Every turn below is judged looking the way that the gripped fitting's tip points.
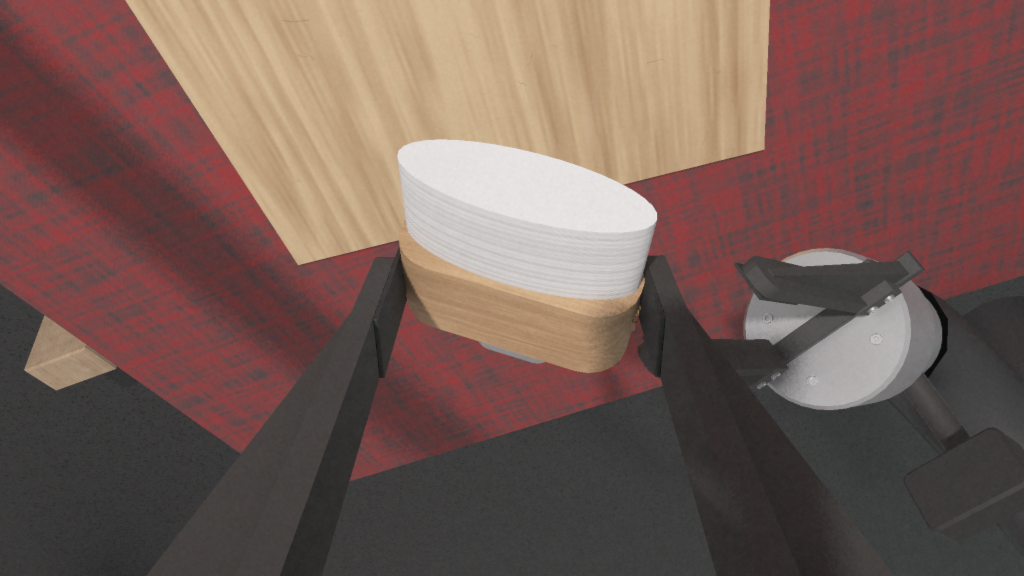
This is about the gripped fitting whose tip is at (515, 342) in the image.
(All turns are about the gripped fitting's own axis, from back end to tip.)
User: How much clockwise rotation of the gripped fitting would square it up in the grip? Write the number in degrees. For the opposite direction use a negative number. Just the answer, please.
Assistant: -18.8
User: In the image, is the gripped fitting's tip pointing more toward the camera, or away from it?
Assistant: Away
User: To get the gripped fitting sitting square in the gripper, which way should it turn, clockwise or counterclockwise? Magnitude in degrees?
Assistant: 18.8° counterclockwise
